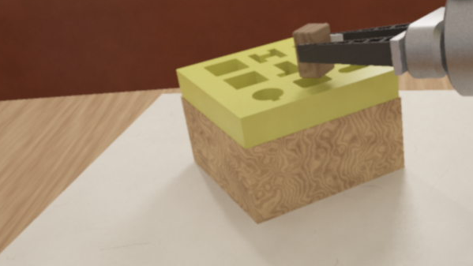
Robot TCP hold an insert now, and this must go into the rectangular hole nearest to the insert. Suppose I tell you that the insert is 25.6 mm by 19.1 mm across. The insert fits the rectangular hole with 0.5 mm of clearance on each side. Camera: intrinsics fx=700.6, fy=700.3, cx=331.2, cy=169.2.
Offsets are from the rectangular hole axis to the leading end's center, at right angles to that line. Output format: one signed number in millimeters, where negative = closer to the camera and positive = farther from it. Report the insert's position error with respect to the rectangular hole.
-5

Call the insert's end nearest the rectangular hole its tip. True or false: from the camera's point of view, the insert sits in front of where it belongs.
True

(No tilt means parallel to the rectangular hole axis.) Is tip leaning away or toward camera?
toward

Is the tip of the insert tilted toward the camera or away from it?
toward

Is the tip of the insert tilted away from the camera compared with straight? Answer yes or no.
no

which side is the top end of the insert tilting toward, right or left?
left

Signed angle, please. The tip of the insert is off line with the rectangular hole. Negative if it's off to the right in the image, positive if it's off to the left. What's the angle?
-2°

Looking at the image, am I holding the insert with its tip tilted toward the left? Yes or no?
No

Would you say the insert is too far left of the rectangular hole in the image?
No
